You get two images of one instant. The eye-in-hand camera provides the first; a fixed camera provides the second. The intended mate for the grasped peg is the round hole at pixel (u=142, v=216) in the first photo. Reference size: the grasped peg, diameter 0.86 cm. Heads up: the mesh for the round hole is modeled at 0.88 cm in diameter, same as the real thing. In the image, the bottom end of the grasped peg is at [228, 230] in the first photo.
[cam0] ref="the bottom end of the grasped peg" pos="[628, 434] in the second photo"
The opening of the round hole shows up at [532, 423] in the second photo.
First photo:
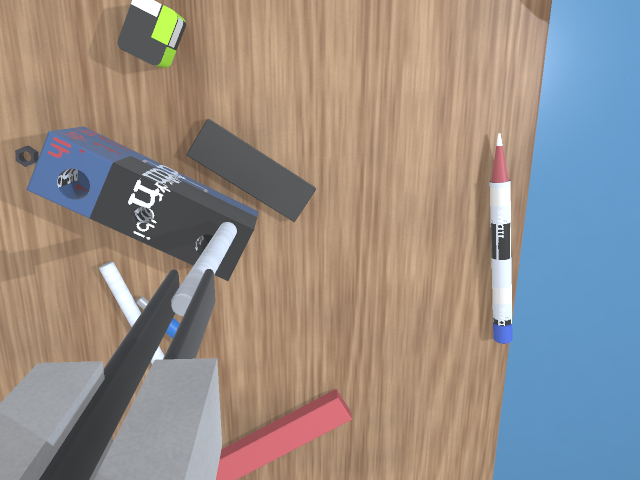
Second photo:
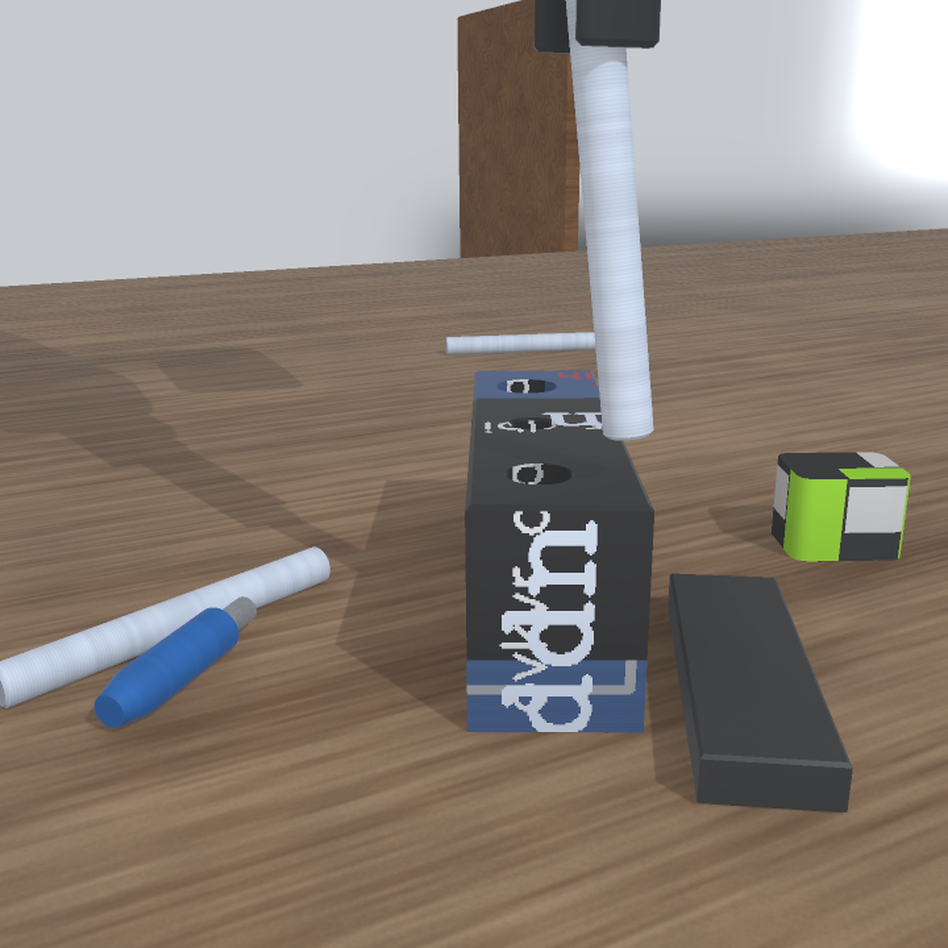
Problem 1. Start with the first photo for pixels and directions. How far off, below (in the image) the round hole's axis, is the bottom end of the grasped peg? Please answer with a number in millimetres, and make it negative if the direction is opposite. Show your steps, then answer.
Tip at [228, 230], round hole at [142, 216]
Gap along the axis ≈ 8.7 mm
Pushed straight in, it lands at [230, 225]
Its miss has a component of 10.8 px down in the image
Scale that way ≈ 1.98 px/mm
Offset = 10.8 / 1.98 = 5.5 mm
Answer: 5.5
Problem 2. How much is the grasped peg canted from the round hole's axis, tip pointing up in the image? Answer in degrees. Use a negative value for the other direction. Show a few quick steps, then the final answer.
Tip at [228, 230]
50 mm back along its center line: [202, 273]
If it were straight, that would be at [213, 263]
The difference has a component of 9.5 px down in the image
At about 2.47 px/mm, that's 9.5 / 2.47 = 3.8 mm
Its rear end leans asin(3.8 / 50) = 4° that way, so its tip points up in the image
Answer: 4
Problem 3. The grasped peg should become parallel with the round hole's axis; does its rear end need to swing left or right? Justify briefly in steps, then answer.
Tip at [228, 230]
50 mm back along its center line: [202, 273]
If it were straight, that would be at [213, 263]
The difference has a component of 11.7 px left
At about 2.64 px/mm, that's 11.7 / 2.64 = 4.4 mm
Its rear end leans asin(4.4 / 50) = 5° that way, so its tip points right
Answer: right
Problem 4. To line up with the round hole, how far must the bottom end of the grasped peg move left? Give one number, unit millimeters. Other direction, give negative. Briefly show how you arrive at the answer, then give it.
Tip at [228, 230], round hole at [142, 216]
Gap along the axis ≈ 8.7 mm
Pushed straight in, it lands at [230, 225]
Its miss has a component of 86.9 px right
Scale that way ≈ 2.06 px/mm
Offset = 86.9 / 2.06 = 42.2 mm
Answer: 42.2
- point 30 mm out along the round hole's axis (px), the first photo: [122, 232]
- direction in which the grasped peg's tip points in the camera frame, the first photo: [0.02, -0.35, 0.94]
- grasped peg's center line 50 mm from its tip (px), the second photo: [604, 127]
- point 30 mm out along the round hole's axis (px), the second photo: [533, 279]
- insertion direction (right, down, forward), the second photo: [0.01, 0.95, 0.31]
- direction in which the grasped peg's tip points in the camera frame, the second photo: [0.12, 0.96, 0.27]
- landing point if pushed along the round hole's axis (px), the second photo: [626, 483]
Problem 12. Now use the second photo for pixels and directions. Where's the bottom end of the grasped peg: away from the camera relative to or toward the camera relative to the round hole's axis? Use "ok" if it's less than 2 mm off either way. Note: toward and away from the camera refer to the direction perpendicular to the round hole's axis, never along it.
toward
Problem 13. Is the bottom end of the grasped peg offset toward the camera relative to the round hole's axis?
yes
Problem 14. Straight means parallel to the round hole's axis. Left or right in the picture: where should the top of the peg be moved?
Right
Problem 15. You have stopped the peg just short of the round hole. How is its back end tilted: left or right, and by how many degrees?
Left, 6°
